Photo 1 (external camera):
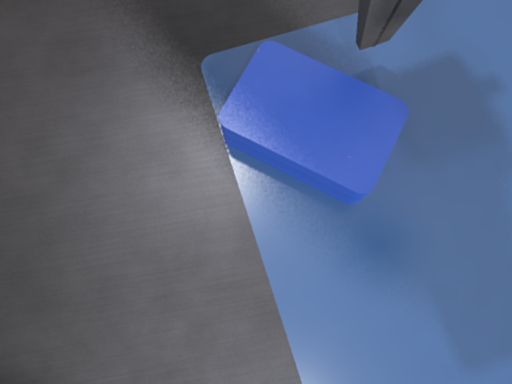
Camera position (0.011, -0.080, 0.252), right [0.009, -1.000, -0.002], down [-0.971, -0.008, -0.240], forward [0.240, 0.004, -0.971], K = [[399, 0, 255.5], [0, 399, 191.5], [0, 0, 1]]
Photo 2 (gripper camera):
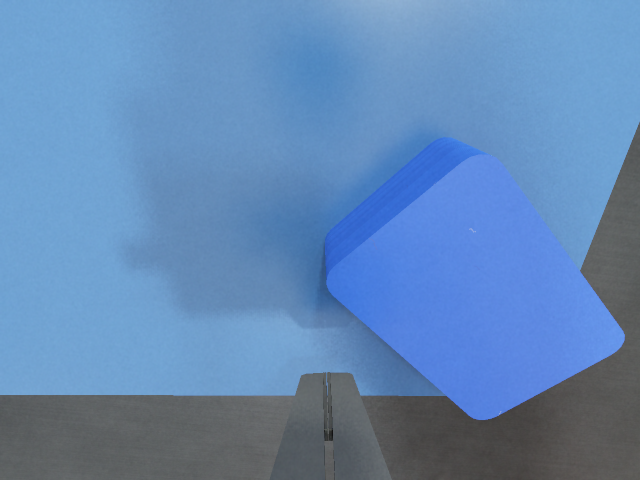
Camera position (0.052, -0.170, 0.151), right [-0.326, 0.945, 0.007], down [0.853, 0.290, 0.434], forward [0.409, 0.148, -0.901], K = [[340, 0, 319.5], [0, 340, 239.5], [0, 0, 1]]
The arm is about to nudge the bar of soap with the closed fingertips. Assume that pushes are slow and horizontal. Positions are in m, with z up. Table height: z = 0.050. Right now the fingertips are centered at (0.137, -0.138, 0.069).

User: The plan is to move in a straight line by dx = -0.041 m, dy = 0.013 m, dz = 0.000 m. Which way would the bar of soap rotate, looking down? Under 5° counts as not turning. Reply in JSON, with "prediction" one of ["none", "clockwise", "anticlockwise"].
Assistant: {"prediction": "clockwise"}

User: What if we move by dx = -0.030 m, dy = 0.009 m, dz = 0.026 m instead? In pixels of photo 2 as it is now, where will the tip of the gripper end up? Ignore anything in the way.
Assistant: (410, 385)

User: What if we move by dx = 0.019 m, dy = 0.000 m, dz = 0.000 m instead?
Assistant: (308, 413)

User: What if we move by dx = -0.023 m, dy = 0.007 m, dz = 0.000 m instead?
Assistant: (372, 330)

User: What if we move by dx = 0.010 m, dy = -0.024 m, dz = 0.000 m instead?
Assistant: (249, 381)
